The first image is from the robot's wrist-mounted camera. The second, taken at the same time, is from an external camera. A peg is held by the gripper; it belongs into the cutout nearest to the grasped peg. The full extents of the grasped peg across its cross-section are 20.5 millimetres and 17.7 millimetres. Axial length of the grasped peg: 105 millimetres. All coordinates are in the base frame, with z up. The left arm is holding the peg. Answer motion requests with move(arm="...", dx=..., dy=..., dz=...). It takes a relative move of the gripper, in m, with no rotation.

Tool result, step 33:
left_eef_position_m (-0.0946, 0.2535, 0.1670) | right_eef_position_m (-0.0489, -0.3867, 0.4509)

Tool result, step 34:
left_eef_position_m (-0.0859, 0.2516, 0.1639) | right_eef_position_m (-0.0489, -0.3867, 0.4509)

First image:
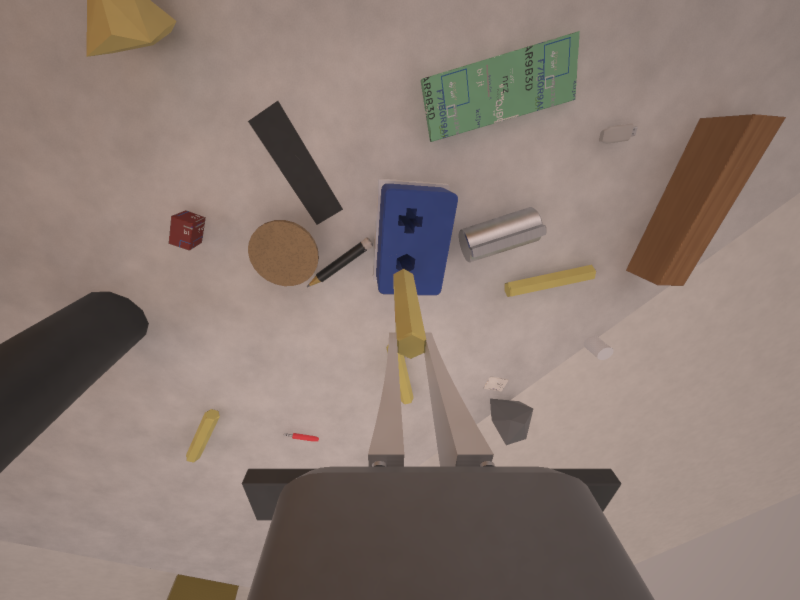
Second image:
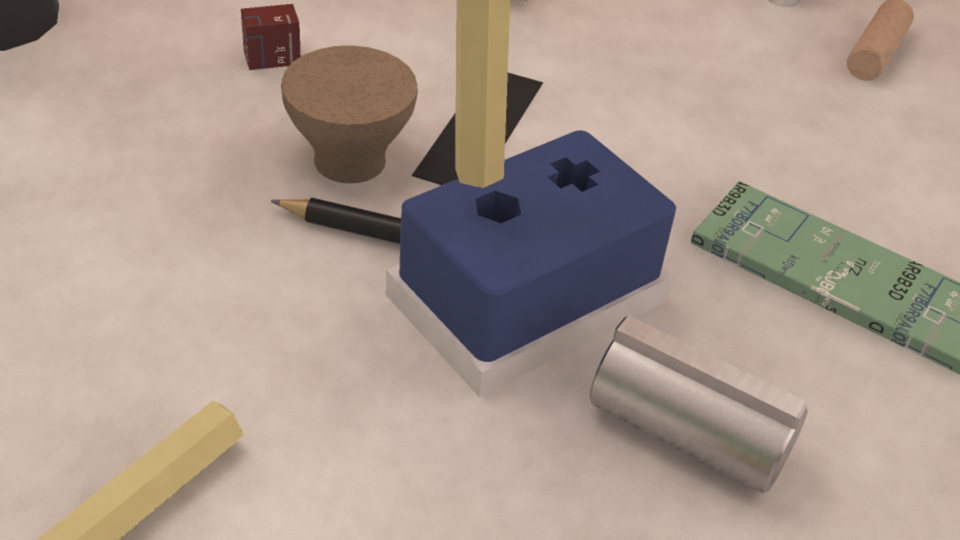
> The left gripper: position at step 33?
(-0.0946, 0.2535, 0.1670)

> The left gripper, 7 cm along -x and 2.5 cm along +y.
move(arm="left", dx=-0.0700, dy=0.0250, dz=0.0000)
